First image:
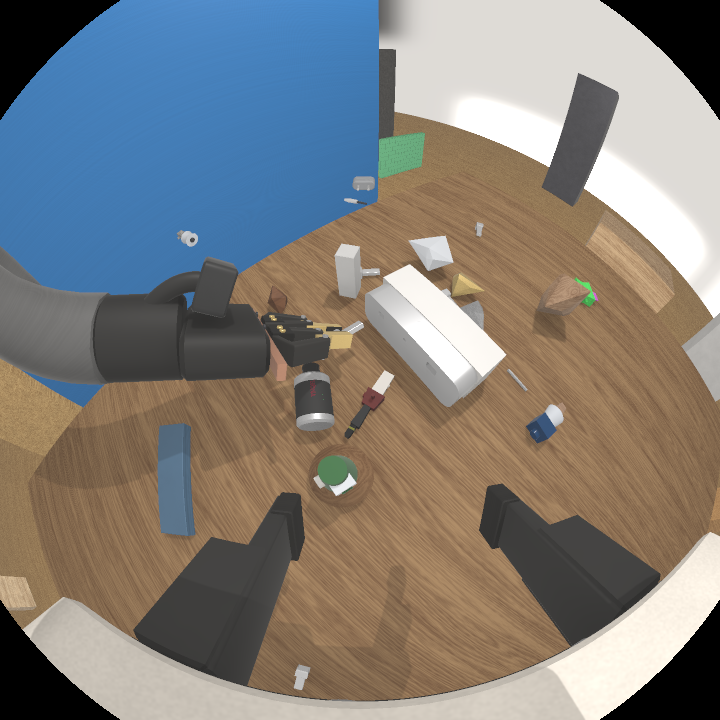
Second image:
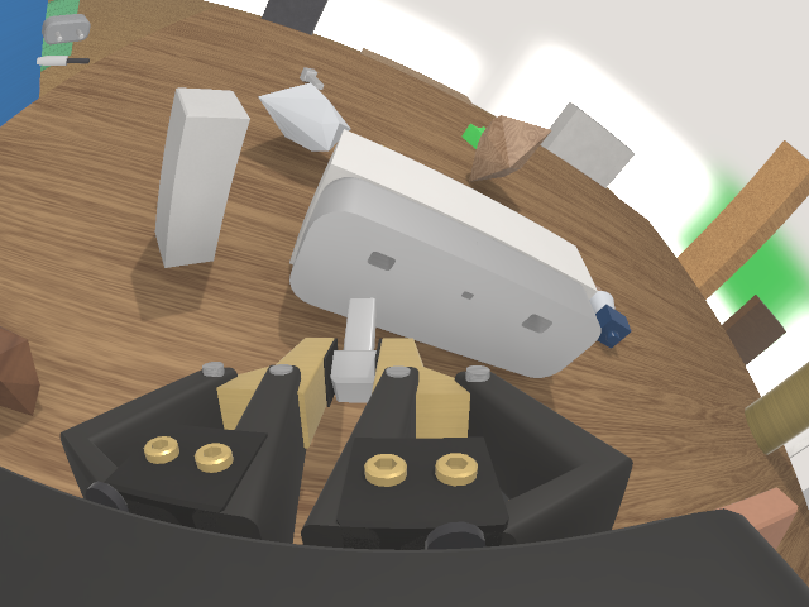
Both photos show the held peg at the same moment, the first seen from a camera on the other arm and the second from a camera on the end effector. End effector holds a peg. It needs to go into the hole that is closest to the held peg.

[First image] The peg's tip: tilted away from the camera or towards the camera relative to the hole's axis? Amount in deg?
0°

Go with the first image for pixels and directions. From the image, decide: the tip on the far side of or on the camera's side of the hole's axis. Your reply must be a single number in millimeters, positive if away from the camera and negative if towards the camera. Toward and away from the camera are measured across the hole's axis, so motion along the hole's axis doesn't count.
4

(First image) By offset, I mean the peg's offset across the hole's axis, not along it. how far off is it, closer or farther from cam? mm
farther, 4 mm

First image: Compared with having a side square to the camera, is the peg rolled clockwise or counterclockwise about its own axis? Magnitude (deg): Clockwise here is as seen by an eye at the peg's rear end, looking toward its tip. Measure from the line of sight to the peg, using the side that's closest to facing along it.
Hard to tell from this view: somewhere between 78° clockwise and 24° clockwise. I'd look again from closer, or from another side.

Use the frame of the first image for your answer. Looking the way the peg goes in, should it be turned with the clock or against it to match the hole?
With it
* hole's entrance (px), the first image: (381, 315)
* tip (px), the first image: (361, 323)
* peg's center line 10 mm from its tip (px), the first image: (352, 329)
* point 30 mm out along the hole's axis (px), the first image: (355, 330)
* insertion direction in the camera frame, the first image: [0.82, -0.52, 0.25]
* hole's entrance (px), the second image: (381, 261)
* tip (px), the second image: (363, 303)
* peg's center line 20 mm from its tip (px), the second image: (358, 356)
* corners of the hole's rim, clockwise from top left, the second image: (373, 250), (396, 259), (389, 271), (366, 262)
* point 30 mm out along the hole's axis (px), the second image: (377, 328)
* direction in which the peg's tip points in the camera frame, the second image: [-0.01, -0.72, 0.70]
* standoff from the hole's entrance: 20 mm
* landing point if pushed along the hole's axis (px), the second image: (367, 261)
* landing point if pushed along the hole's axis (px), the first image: (378, 313)
